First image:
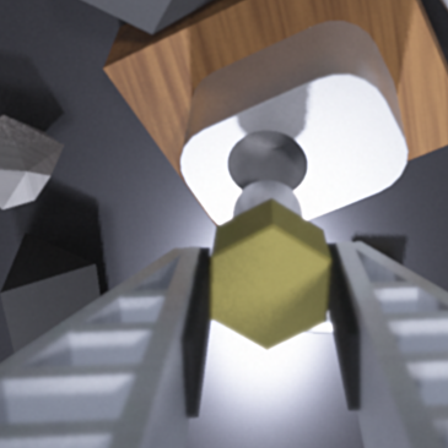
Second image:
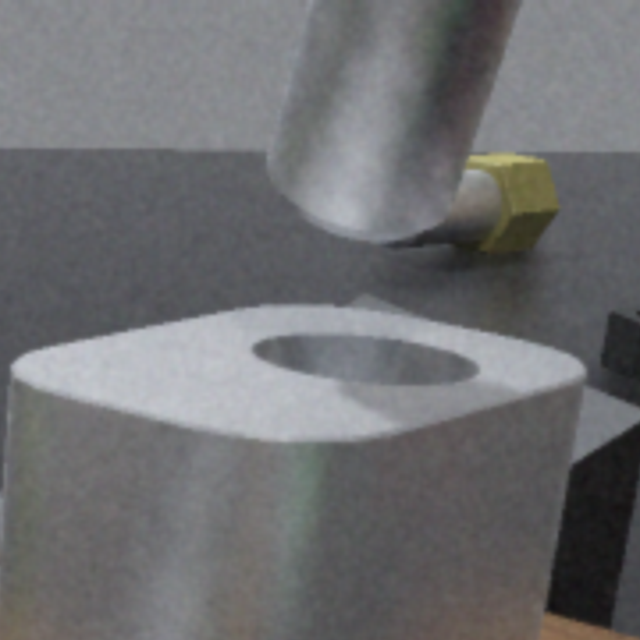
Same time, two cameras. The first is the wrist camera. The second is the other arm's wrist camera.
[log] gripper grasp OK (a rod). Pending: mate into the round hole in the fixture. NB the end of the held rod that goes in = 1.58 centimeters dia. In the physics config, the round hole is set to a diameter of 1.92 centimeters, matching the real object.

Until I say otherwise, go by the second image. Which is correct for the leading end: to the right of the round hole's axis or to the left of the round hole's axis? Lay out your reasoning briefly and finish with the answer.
Leading end at (353, 201), round hole at (365, 358)
Gap along the axis ≈ 11.9 mm
Pushed straight in, it lands at (334, 346)
Its miss has a component of 32.0 px left
Scale that way ≈ 11.9 px/mm
Offset = 32.0 / 11.9 = 2.7 mm
=> left

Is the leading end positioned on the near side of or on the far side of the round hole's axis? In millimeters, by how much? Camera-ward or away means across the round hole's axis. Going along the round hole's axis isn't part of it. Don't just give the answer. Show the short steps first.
The second image: leading end at (353, 201), round hole at (365, 358)
The first image: leading end at (267, 212), round hole at (267, 165)
Let g be the gap along the axis, d the offset away from the second image's camera, and s the offset to the right in the second image
s ≈ -2.7 mm
In the second image it looks 12.5 mm out along the axis: 0.98 g + 0.2 d = 12.5
In the first image it looks 10.5 mm out along the axis: 0.55 g + 0.73 d - 0.41 s = 10.5
Solving: g = 12.0 mm, d = 3.8 mm
=> 3.8 mm to the far side

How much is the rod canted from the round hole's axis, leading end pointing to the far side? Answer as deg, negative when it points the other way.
19

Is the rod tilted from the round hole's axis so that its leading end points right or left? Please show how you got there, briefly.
Leading end at (353, 201)
10 mm back along its center line: (388, 88)
If it were straight, that would be at (370, 74)
The difference has a component of 20.0 px right
At about 12.5 px/mm, that's 20.0 / 12.5 = 1.6 mm
Its tail end leans asin(1.6 / 10) = 9° that way, so its leading end points left
=> left
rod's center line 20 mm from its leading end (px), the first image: (268, 239)
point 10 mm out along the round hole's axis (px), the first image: (266, 190)
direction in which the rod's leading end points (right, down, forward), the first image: [-0.06, -0.30, 0.95]
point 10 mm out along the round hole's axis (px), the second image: (381, 235)
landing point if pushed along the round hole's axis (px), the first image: (268, 182)

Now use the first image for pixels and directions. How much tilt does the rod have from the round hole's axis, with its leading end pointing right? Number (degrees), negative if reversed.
-1

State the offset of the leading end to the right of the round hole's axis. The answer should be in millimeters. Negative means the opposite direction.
0.4
